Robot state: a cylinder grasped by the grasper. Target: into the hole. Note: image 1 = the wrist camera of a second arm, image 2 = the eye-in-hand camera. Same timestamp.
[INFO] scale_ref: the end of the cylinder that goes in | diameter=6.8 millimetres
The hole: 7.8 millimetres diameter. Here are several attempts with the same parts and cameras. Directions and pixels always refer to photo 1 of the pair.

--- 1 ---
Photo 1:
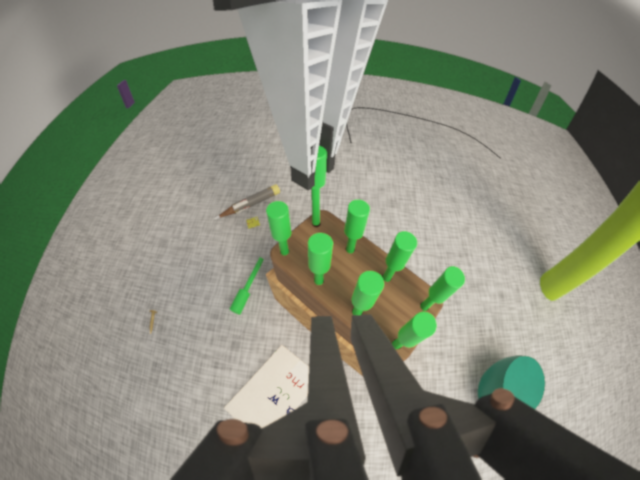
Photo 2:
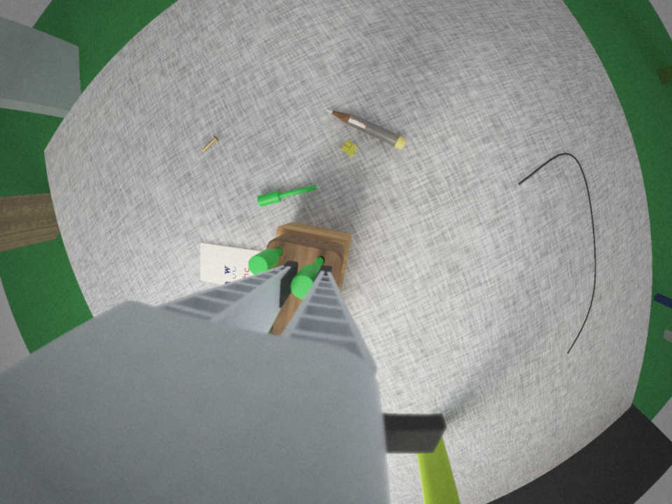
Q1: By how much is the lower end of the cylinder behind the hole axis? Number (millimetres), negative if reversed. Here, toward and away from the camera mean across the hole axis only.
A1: 0
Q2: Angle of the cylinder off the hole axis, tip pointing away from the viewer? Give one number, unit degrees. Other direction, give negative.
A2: 0
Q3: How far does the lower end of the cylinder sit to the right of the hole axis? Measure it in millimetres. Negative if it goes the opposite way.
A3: 0
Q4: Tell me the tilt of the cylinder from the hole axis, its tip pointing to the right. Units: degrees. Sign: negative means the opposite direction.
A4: 1
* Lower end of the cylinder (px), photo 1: (315, 221)

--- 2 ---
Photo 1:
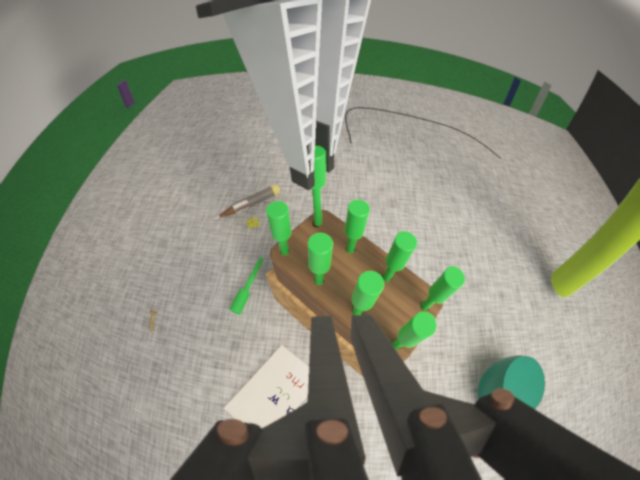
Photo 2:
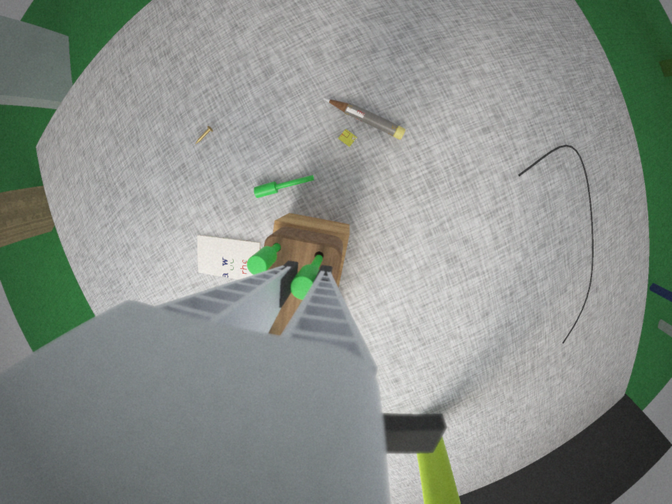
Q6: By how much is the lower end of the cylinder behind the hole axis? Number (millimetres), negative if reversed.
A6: -1
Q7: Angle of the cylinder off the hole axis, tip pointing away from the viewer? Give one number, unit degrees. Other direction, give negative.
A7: -1
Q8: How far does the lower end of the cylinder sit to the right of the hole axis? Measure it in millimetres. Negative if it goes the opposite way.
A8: 2
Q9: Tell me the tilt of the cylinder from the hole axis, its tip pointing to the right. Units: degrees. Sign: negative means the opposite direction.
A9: 3
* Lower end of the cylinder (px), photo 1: (318, 222)
